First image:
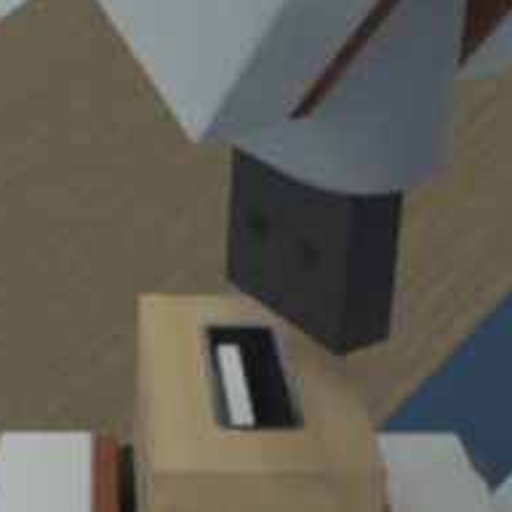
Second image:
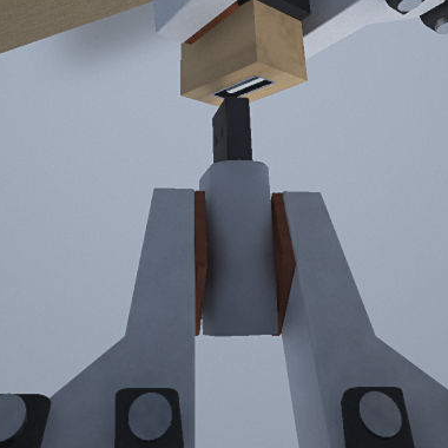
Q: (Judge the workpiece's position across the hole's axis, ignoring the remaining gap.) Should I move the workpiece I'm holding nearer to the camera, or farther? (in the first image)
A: I should move it nearer.
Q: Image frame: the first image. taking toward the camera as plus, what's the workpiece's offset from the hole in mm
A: -0.8 mm
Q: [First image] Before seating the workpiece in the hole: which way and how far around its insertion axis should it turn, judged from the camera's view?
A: clockwise 30°
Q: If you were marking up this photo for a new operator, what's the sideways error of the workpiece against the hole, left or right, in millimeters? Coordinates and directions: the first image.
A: Right, 3.3 mm
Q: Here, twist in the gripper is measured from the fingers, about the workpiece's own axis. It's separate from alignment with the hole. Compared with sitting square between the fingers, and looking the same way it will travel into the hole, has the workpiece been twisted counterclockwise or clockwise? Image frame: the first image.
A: clockwise
